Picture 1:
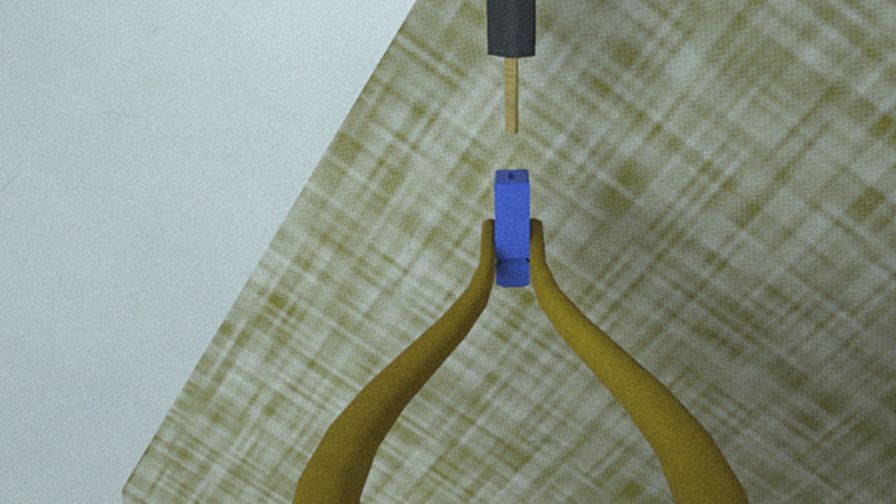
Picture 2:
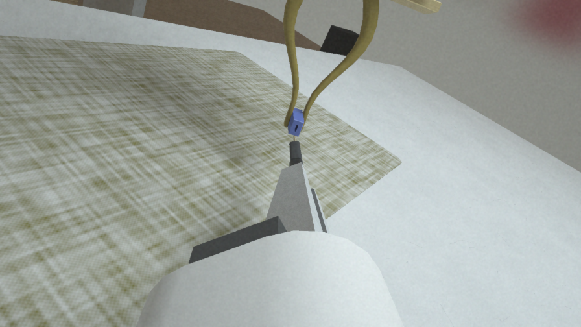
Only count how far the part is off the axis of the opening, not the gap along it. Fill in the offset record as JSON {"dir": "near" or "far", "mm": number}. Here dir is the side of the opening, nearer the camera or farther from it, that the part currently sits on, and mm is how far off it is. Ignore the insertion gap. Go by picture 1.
{"dir": "far", "mm": 4}
